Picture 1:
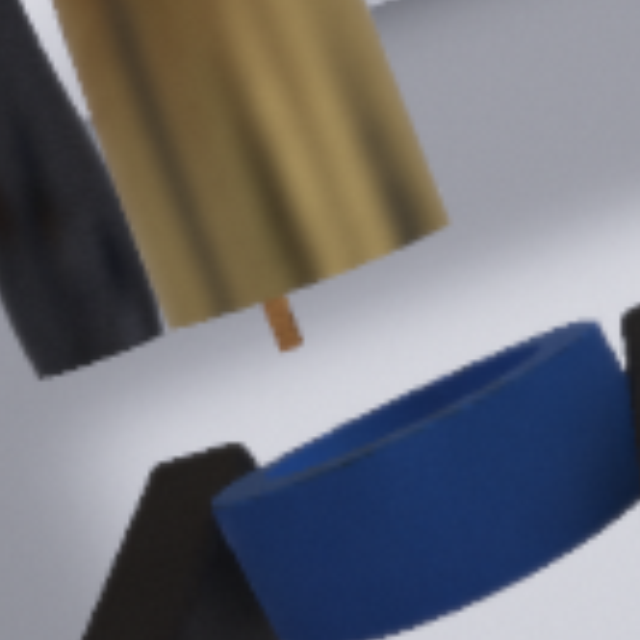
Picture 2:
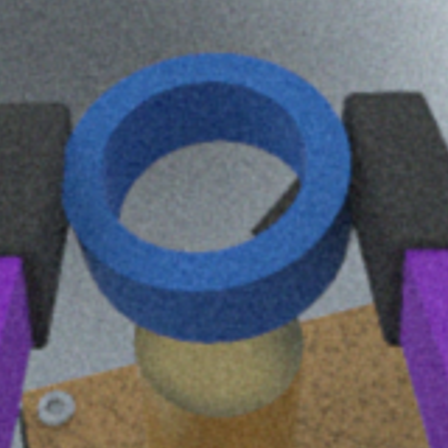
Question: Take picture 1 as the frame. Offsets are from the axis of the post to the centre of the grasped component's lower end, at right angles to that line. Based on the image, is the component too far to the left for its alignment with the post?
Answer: No

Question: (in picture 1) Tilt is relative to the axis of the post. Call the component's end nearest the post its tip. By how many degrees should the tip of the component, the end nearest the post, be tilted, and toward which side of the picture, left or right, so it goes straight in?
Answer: 4° to the right

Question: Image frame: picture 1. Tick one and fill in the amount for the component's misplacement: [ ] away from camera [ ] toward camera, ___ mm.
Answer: Away from camera, 8.2 mm

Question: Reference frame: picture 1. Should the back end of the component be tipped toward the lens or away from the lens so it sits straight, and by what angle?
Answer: Away from the lens, 5°
